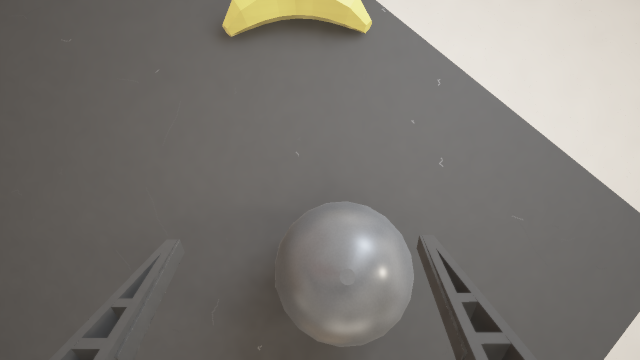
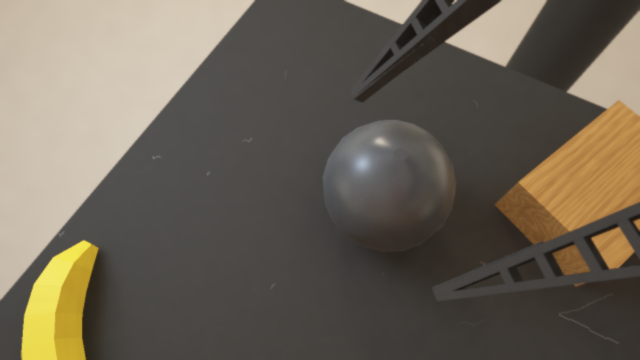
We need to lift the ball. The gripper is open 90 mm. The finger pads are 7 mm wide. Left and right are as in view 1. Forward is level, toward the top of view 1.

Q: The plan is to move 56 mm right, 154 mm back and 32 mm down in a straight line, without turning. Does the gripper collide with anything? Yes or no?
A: No
